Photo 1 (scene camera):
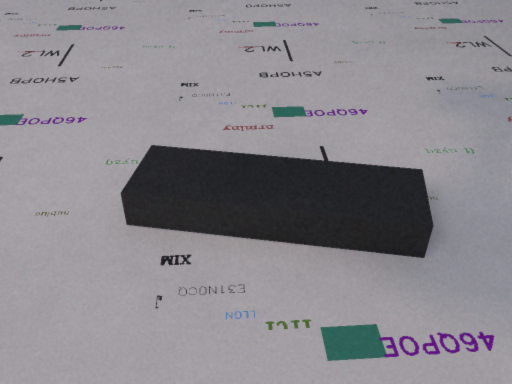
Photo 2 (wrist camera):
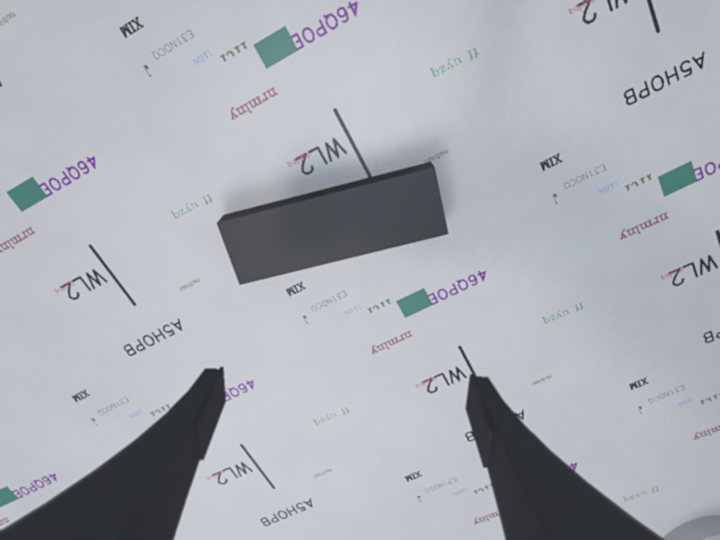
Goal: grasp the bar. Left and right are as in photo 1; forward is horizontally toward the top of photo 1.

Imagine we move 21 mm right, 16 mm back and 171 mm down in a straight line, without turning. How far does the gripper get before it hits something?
About 164 mm
